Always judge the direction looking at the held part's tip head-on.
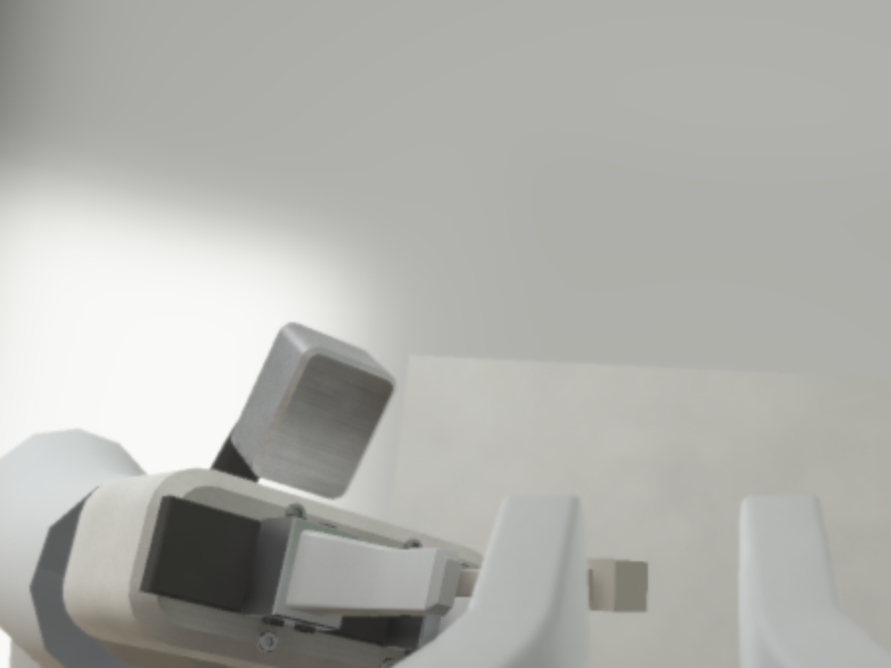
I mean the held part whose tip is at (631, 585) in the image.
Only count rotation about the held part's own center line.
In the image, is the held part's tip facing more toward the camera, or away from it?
Toward
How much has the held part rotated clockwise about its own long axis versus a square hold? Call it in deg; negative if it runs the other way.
-12
